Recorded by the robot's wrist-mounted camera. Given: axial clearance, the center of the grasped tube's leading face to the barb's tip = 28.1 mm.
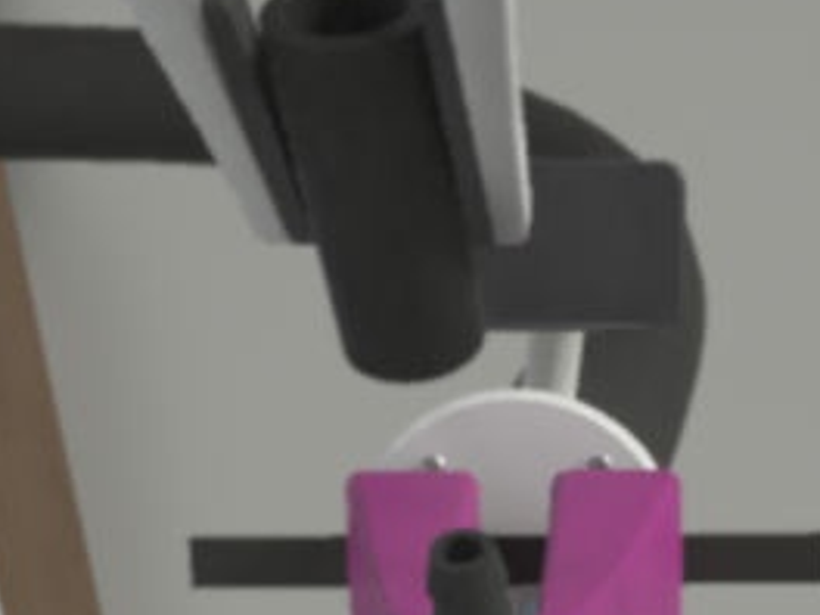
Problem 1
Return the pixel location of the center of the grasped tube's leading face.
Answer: [414, 341]
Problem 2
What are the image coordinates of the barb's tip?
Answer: [461, 549]
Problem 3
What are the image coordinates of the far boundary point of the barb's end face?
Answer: [458, 528]
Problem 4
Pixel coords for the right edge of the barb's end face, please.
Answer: [494, 544]
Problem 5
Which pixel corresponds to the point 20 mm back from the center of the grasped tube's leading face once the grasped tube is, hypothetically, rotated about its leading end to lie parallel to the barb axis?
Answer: [383, 155]
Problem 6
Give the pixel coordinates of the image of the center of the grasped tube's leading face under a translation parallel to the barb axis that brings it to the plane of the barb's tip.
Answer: [449, 544]
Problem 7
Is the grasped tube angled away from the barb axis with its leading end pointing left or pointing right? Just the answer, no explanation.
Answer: right
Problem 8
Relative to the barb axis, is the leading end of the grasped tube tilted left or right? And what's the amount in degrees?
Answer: 2° right
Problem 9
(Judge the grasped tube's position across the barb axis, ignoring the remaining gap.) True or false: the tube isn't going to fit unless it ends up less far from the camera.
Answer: True
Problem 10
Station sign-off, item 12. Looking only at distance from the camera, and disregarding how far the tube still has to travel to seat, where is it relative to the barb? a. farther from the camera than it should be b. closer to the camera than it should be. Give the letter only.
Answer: a
